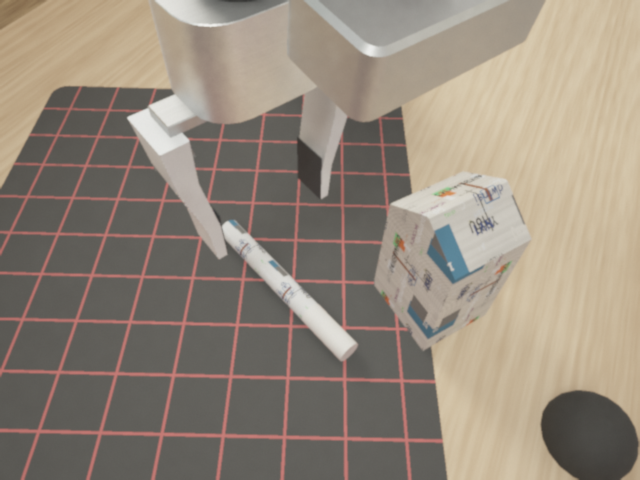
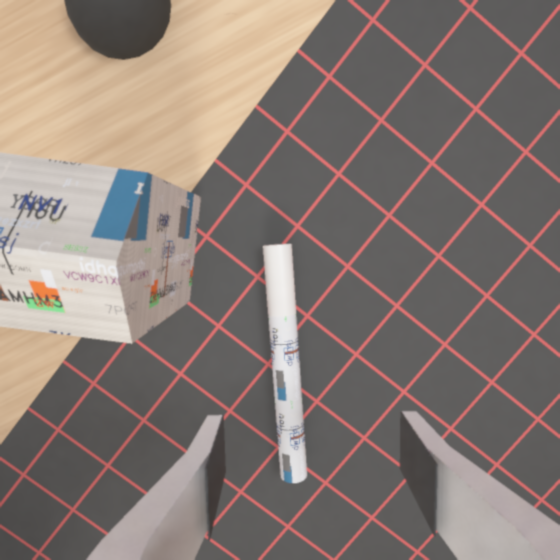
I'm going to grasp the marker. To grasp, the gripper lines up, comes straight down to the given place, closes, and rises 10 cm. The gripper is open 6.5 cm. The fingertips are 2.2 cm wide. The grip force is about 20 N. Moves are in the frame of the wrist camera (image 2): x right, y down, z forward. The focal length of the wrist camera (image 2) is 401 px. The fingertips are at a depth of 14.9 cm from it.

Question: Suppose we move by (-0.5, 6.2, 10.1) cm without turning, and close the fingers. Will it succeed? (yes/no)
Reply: yes
